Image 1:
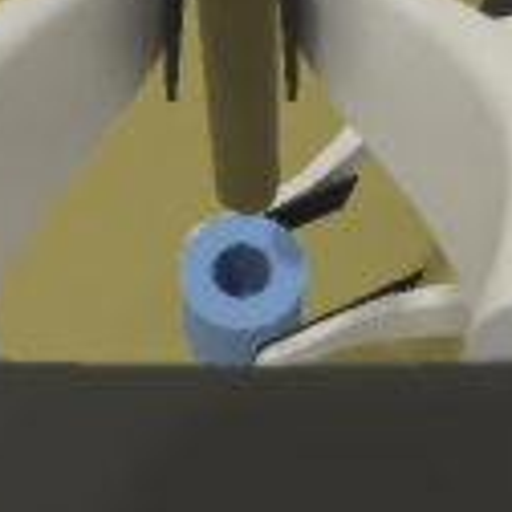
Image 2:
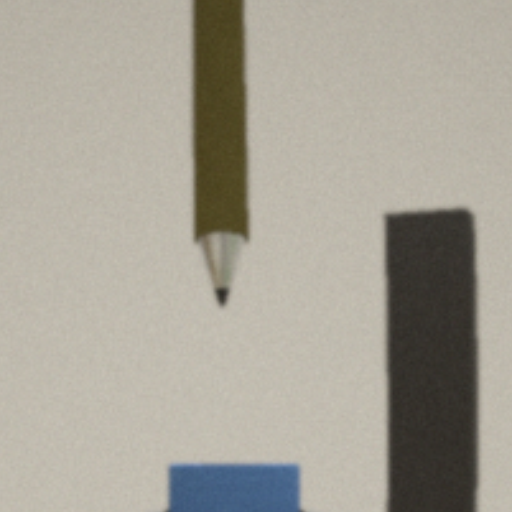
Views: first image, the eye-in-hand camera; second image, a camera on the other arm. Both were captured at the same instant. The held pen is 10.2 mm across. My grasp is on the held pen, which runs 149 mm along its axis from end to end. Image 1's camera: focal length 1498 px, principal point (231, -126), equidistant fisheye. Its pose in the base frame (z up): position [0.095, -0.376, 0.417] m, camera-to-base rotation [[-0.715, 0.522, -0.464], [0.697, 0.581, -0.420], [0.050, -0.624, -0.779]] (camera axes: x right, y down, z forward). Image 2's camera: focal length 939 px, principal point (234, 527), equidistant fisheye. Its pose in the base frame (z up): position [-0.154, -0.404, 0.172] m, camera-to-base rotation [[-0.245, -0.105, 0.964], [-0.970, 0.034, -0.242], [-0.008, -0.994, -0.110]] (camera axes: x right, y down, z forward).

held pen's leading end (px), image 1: (248, 215)
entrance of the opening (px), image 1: (242, 269)
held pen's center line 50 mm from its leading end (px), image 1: (241, 74)
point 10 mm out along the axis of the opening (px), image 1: (242, 248)
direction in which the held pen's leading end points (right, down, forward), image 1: [0.03, 0.58, 0.81]
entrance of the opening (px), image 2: (234, 463)
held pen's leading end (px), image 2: (222, 306)
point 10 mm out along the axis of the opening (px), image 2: (234, 407)
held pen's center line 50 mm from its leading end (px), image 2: (219, 58)
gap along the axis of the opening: 28.2 mm
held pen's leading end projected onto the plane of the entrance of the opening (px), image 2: (222, 463)
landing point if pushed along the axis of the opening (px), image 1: (247, 279)

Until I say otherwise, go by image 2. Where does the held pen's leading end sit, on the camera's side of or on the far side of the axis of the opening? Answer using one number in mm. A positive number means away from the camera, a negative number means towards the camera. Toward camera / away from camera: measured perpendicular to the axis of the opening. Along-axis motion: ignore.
0.3

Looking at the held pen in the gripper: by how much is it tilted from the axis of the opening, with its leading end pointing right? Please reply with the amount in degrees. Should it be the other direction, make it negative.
1

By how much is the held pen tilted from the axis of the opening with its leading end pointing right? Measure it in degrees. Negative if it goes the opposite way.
1

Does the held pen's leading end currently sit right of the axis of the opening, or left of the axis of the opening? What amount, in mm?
left, 2.1 mm
